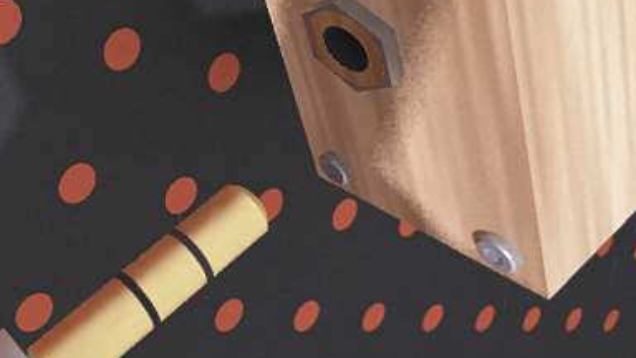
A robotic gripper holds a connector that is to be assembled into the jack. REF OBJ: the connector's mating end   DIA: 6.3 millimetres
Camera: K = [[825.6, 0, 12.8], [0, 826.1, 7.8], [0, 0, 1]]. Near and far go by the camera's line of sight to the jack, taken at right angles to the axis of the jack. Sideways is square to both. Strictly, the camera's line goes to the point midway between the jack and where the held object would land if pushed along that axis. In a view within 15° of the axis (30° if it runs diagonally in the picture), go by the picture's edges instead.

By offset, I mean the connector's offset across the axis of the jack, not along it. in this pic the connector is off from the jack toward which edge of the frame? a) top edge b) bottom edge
b

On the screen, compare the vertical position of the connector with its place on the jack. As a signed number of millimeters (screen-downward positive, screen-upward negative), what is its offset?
+6.9 mm

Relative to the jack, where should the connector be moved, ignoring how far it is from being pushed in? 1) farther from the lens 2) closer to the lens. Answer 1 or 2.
1
